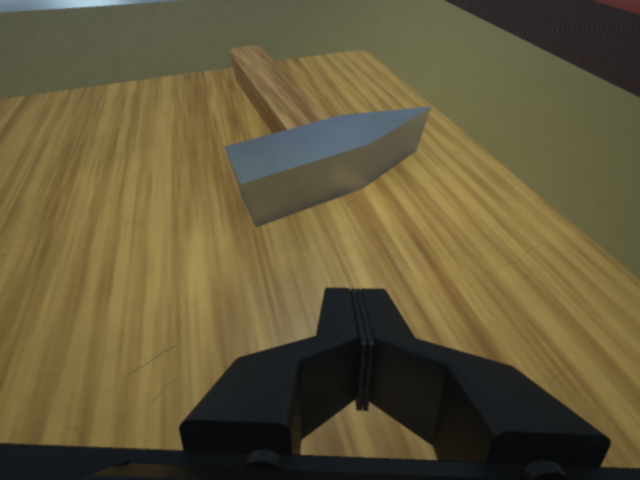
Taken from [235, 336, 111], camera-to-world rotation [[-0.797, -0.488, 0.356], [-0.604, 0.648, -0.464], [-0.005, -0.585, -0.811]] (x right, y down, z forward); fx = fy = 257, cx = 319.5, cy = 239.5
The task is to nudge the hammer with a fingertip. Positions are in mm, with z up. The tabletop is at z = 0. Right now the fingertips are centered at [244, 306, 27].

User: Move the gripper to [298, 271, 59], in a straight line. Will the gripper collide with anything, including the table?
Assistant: No
